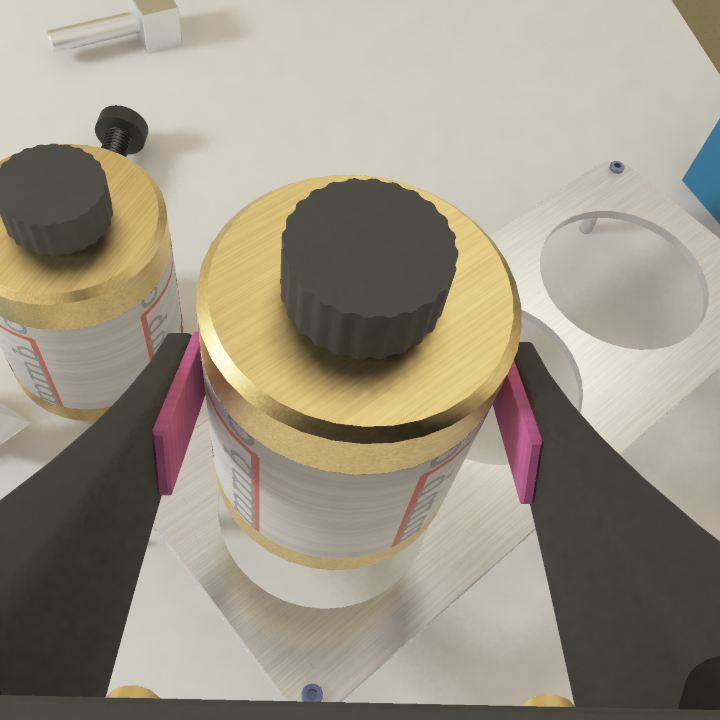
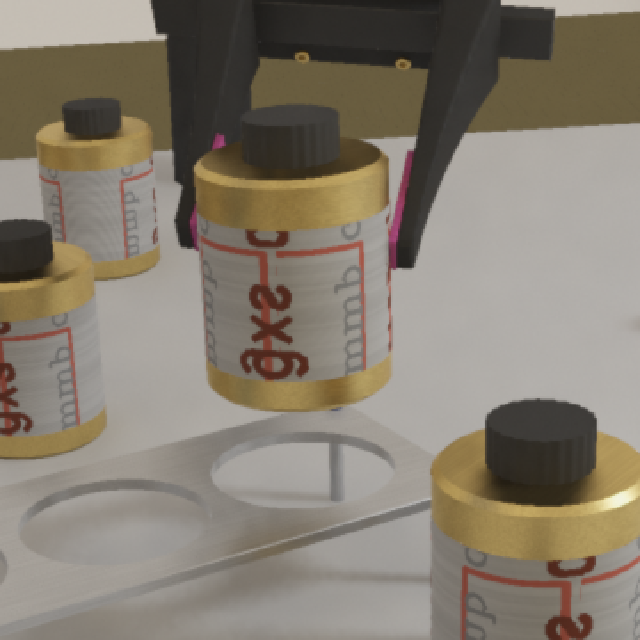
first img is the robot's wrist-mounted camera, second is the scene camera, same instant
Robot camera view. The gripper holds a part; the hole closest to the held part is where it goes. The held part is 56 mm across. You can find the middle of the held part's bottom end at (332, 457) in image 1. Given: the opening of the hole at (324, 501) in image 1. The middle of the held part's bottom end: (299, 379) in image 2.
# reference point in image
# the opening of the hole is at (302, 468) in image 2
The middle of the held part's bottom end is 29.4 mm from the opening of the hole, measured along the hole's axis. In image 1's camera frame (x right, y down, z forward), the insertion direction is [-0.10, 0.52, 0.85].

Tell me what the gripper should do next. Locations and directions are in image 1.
It's lined up and straight, so push it straight in.
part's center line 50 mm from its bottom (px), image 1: (352, 347)
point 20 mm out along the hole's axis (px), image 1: (330, 471)
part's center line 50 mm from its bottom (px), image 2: (293, 219)
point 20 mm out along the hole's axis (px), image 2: (300, 408)
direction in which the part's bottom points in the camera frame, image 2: [0.06, 0.91, 0.40]
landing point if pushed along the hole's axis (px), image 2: (303, 467)
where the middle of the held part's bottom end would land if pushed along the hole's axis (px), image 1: (324, 503)
